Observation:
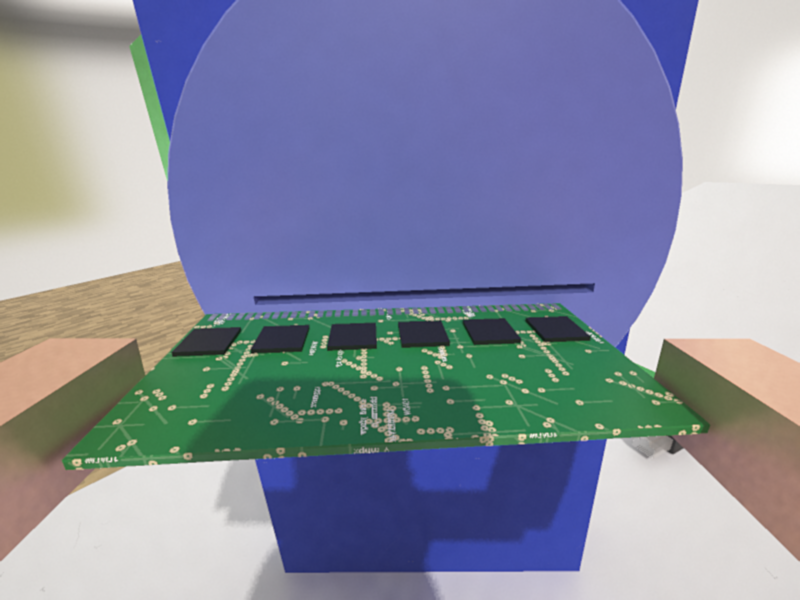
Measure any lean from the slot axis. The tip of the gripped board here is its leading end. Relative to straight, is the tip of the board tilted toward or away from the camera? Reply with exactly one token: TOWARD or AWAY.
AWAY
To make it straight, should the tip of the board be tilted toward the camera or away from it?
The tip should be tilted 2° toward the camera.
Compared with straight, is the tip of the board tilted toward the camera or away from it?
The tip is tilted 2° away from the camera.
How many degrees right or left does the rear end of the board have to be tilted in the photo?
6° left.
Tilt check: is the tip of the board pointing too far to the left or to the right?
left
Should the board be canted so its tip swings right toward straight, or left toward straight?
Right
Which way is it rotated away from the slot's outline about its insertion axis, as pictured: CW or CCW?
CW
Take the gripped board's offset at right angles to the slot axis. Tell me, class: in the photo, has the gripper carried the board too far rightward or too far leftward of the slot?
It has carried it too far leftward.
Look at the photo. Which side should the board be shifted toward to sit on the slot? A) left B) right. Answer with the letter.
B
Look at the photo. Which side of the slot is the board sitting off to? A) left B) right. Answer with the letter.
A
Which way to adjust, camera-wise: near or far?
Near.
